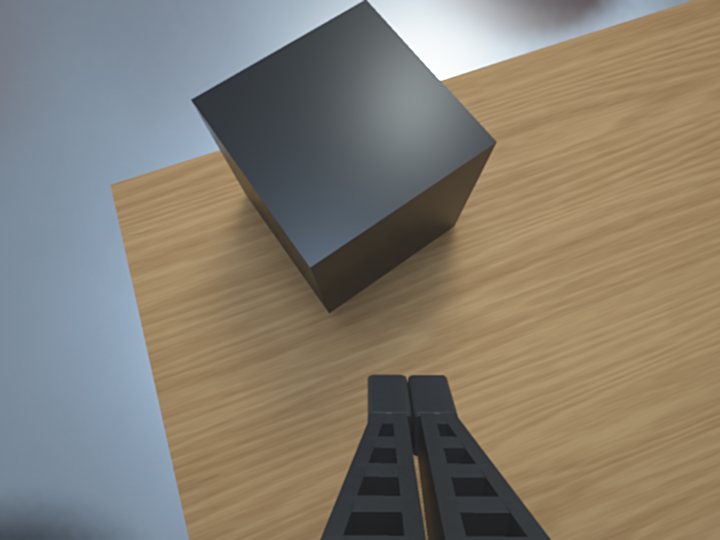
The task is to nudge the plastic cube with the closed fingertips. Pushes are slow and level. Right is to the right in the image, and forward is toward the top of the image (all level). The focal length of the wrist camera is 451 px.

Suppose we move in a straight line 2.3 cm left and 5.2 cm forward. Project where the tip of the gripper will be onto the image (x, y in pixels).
[319, 203]

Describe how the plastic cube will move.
It slides, and turns clockwise by about 25° (seen from above).

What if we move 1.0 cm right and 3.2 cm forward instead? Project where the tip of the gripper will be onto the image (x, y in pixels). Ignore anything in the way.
[438, 268]

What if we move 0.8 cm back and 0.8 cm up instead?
[410, 430]

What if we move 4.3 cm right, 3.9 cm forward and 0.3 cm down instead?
[557, 248]

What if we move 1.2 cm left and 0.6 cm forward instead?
[359, 370]
